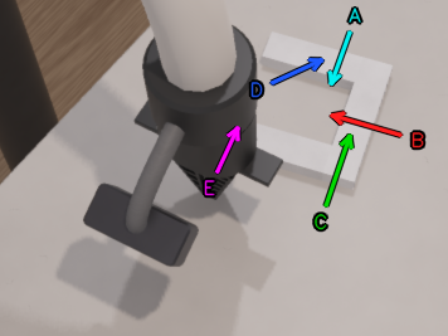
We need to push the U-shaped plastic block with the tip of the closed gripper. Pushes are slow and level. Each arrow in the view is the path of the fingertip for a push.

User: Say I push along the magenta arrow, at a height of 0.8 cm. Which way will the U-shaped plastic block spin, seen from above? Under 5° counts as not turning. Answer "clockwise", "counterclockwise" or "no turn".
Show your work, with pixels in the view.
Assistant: The push goes from [217, 171] to [237, 128].
In the view, it goes mostly up.
The center of mass is at [321, 111].
The push's line passes left of the center of mass.
Pushing up, left of the center of mass, turns it clockwise.
Answer: clockwise
